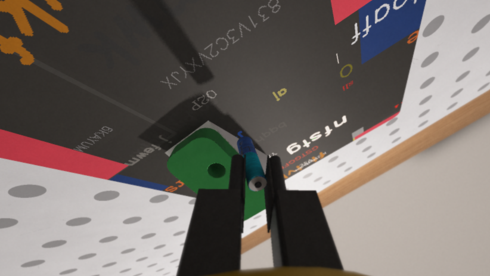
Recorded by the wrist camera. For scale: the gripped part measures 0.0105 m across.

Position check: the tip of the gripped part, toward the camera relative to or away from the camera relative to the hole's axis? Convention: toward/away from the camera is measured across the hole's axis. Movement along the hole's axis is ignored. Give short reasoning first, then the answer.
Tip at (244, 142), hole at (216, 170)
Gap along the axis ≈ 0.9 mm
Pushed straight in, it lands at (244, 142)
Its miss has a component of 31.5 px toward the camera
Scale that way ≈ 1.19 px/mm
Offset = 31.5 / 1.19 = 26.5 mm
Answer: toward

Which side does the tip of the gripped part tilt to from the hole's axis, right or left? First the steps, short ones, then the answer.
Tip at (244, 142)
30 mm back along its center line: (252, 168)
If it were straight, that would be at (243, 168)
The difference has a component of 8.8 px right
At about 1.76 px/mm, that's 8.8 / 1.76 = 5.0 mm
Its back end leans asin(5.0 / 30) = 10° that way, so its tip points left
Answer: left

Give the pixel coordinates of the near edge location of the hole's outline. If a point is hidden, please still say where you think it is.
(217, 163)

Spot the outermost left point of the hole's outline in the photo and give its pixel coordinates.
(207, 169)

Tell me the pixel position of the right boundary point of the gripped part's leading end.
(251, 143)

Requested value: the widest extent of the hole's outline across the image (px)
18

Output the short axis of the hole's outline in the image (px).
14

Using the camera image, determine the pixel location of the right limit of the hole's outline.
(225, 171)

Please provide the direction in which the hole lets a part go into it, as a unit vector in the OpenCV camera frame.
[-0.10, -0.51, 0.85]

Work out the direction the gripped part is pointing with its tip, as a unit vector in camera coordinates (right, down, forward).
[-0.26, -0.51, 0.82]

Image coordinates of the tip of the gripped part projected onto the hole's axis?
(216, 171)

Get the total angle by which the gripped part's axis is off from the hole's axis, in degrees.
10
